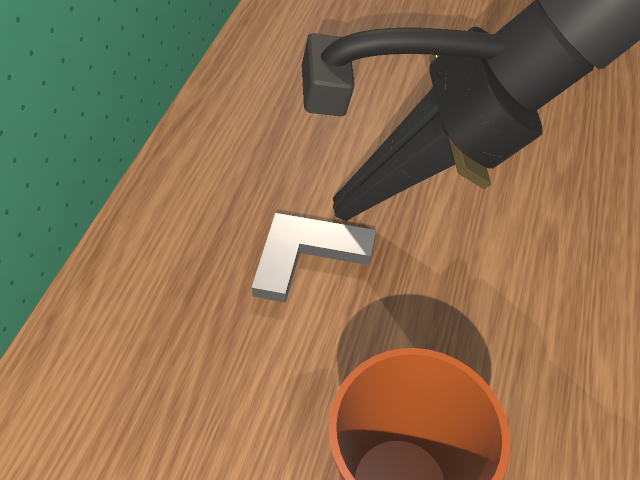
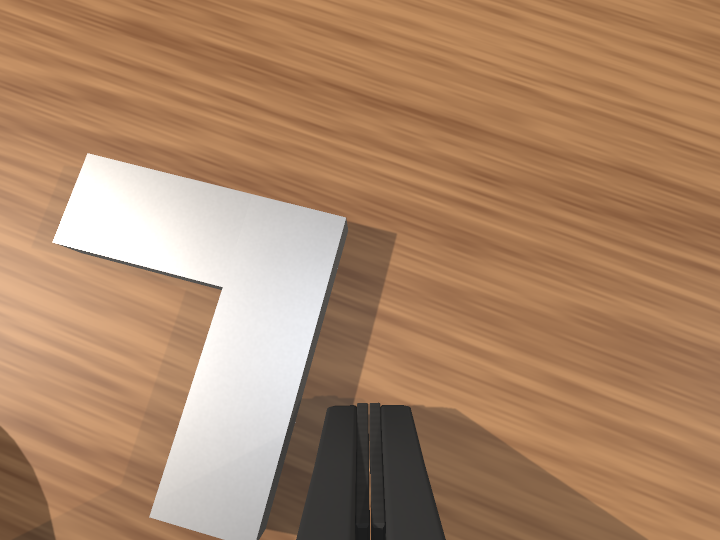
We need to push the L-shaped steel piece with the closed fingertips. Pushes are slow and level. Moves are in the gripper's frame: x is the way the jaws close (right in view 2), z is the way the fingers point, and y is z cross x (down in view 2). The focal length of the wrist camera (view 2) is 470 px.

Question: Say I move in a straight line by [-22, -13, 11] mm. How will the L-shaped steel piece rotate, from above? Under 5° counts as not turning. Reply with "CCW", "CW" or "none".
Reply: none

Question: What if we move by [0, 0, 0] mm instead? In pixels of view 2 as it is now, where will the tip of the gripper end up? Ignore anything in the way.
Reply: [368, 418]
